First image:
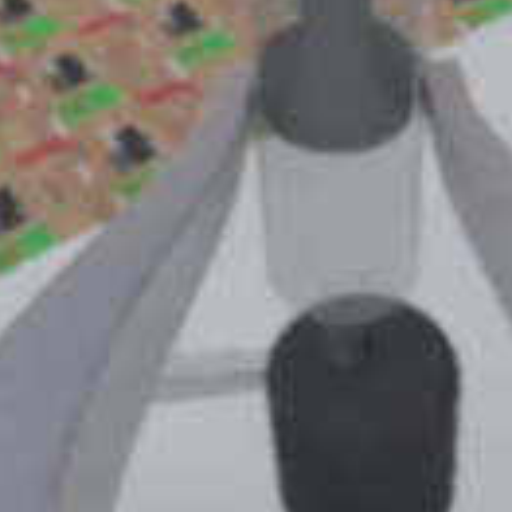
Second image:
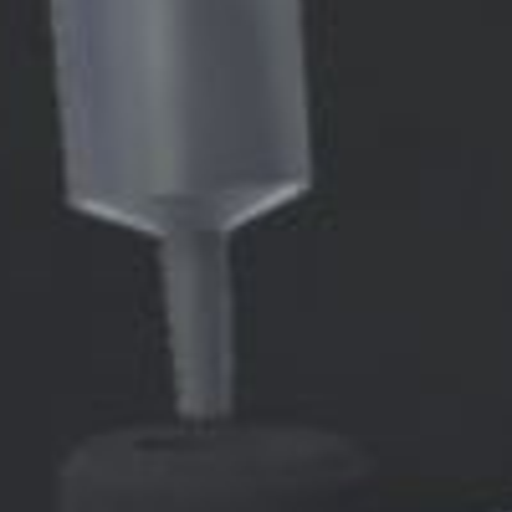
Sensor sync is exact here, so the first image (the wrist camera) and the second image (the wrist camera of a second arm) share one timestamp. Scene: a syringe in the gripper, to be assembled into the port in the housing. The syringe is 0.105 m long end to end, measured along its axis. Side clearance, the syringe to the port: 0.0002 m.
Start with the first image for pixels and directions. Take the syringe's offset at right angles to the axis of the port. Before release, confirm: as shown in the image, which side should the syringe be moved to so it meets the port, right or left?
Right
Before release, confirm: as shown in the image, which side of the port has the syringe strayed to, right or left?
Left
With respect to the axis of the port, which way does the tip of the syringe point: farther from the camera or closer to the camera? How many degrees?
5 deg closer
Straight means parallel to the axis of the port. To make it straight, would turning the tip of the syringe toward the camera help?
No
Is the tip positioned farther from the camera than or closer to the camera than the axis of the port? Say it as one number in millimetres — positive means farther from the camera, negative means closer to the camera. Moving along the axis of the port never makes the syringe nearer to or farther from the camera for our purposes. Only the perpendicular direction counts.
-4
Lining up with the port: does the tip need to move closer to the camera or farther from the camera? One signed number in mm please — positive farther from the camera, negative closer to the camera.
4
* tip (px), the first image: [345, 351]
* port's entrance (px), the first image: [351, 340]
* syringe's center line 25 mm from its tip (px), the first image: [341, 227]
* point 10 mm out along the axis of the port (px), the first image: [349, 298]
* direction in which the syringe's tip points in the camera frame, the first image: [0.04, 0.78, 0.62]
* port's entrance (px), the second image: [167, 443]
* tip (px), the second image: [207, 415]
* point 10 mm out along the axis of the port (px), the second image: [166, 326]
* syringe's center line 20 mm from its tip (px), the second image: [188, 174]
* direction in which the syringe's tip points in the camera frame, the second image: [0.08, 0.98, 0.19]
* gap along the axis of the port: 3 mm
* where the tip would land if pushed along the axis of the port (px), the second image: [207, 445]
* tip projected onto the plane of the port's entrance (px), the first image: [346, 362]
